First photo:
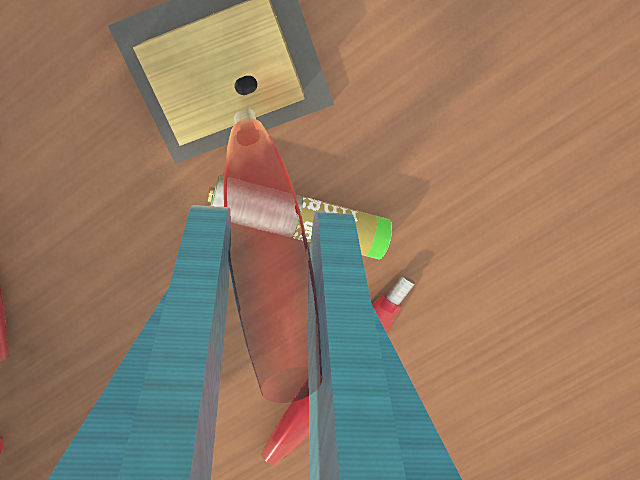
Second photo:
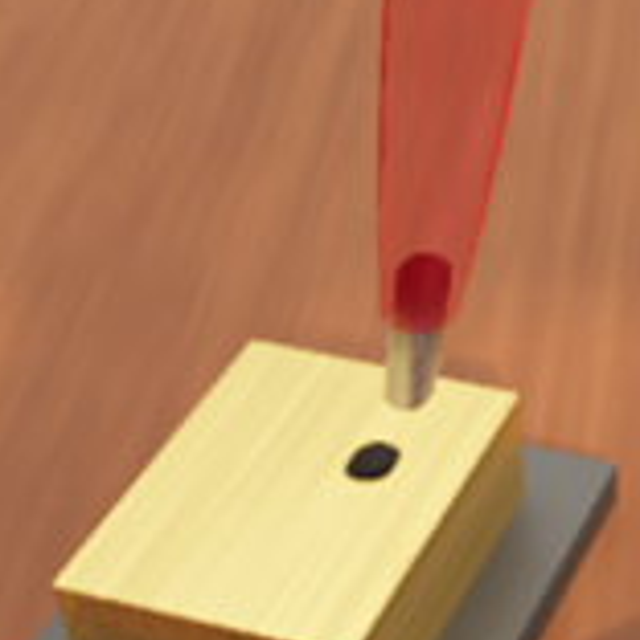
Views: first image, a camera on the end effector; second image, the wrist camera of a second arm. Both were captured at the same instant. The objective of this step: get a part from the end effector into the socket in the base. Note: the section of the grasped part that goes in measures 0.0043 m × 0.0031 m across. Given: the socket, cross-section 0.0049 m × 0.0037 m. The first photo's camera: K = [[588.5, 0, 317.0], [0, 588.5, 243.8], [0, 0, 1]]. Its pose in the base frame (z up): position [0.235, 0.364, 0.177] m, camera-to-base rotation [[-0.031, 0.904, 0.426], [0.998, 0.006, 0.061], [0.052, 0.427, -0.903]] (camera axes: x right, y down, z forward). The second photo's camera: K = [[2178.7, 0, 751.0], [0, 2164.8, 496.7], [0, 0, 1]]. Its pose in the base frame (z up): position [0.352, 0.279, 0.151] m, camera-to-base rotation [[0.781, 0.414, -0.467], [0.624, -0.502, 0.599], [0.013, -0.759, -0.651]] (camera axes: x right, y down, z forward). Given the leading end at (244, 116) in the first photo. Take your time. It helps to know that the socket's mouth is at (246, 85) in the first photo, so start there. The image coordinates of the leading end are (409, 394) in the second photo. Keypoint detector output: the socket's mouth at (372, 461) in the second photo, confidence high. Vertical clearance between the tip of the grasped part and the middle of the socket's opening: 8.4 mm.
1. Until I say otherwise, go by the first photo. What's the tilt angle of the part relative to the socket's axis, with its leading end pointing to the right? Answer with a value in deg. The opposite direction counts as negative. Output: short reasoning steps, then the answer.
Leading end at (244, 116)
50 mm back along its center line: (269, 258)
If it were straight, that would be at (220, 211)
The difference has a component of 45.6 px to the right
At about 7.96 px/mm, that's 45.6 / 7.96 = 5.7 mm
Its tail end leans asin(5.7 / 50) = 7° that way, so its leading end points to the left
Answer: -7
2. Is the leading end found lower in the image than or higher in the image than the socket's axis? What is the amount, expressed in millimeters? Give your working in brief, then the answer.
Leading end at (244, 116), socket at (246, 85)
Gap along the axis ≈ 8.4 mm
Pushed straight in, it lands at (247, 107)
Its miss has a component of 22.3 px toward the bottom of the picture
Scale that way ≈ 4.81 px/mm
Offset = 22.3 / 4.81 = 4.6 mm
Answer: 4.6 mm lower
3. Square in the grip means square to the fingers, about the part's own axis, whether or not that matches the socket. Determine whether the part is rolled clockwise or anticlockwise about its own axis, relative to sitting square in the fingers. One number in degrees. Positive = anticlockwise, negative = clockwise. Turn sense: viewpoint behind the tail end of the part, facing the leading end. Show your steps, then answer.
Across its leading end, its midline runs from (234, 120) to (254, 113)
Square in the fingers, that would run from (233, 116) to (255, 117)
So it's rolled about 20° anticlockwise
Answer: 20
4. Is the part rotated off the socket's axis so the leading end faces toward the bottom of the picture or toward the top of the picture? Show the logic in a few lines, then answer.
Leading end at (244, 116)
50 mm back along its center line: (269, 258)
If it were straight, that would be at (220, 211)
The difference has a component of 51.0 px toward the bottom of the picture
At about 7.22 px/mm, that's 51.0 / 7.22 = 7.1 mm
Its tail end leans asin(7.1 / 50) = 8° that way, so its leading end points toward the top of the picture
Answer: up
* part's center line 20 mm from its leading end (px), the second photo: (439, 144)
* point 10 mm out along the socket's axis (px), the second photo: (358, 350)
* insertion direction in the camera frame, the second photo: [-0.01, 0.76, 0.65]
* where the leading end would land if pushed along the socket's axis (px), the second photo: (419, 487)
